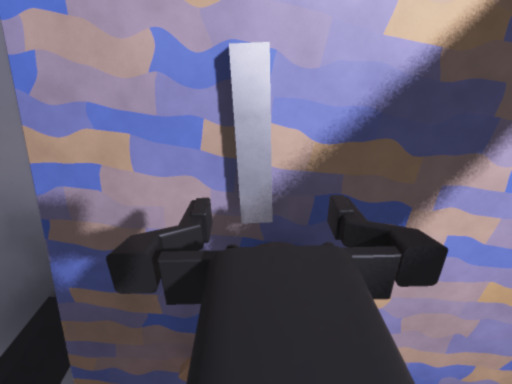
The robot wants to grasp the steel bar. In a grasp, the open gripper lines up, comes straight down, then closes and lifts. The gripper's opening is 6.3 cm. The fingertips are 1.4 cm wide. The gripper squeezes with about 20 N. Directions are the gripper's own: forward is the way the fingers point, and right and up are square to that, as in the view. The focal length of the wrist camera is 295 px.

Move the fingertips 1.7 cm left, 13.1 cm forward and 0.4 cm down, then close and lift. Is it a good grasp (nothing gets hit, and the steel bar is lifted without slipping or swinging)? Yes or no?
Yes

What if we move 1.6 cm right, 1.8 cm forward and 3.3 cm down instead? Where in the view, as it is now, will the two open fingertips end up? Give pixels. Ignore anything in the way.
[244, 241] and [341, 239]

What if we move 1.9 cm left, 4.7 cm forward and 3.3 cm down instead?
[196, 219] and [282, 217]
